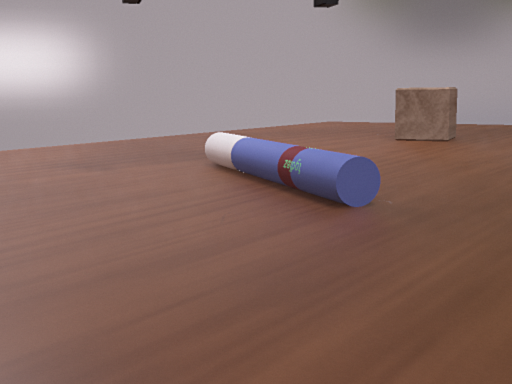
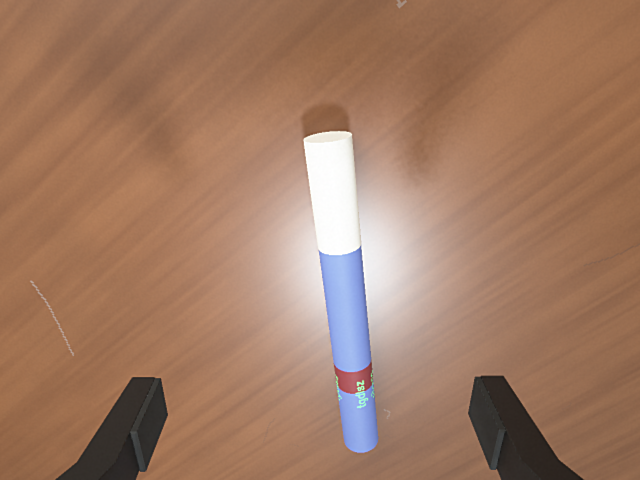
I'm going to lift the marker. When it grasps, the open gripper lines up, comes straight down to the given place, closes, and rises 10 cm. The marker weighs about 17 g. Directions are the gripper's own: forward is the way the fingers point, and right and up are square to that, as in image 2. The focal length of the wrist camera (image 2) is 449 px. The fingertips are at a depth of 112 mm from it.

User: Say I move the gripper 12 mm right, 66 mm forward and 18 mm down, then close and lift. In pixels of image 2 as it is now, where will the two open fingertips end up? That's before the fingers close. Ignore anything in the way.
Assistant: (252, 308) and (442, 307)

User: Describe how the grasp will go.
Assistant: It's held firmly, and lifts cleanly.
